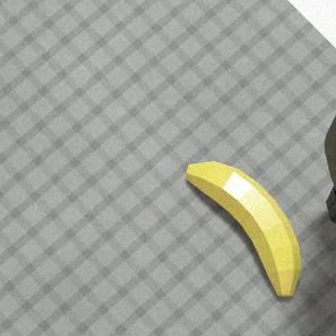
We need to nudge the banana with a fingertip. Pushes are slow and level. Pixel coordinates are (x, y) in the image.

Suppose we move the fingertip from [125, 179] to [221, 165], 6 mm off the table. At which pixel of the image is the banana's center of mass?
[253, 217]

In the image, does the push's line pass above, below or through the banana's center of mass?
Above it

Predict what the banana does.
It slides, and turns clockwise by about 25° (seen from above).
